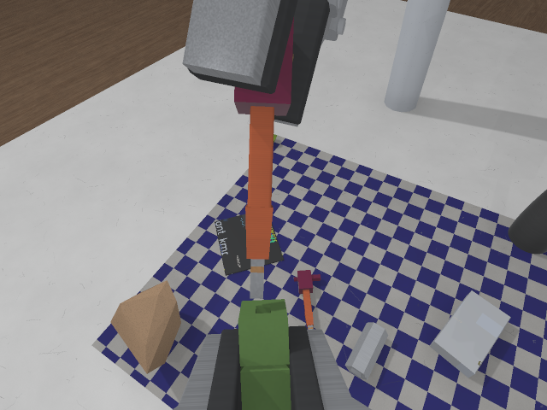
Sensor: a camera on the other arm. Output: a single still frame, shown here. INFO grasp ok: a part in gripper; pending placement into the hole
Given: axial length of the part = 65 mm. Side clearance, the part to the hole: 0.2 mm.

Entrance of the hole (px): (263, 309)
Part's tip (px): (256, 295)
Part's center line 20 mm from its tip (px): (259, 214)
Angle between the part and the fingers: 12°
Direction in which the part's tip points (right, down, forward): [-0.03, 1.00, 0.08]
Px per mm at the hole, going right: 4.1
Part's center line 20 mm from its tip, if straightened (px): (253, 214)
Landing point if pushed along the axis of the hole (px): (257, 309)

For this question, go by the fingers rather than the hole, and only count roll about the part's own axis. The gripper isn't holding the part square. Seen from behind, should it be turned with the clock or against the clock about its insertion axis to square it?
It should be turned with the clock.

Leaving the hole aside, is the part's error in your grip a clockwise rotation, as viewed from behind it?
No

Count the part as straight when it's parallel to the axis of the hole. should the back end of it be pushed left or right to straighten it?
left

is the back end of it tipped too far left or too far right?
right

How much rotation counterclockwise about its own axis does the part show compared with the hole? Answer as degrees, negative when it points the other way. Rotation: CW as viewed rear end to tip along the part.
1
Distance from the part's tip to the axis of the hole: 1.5 mm
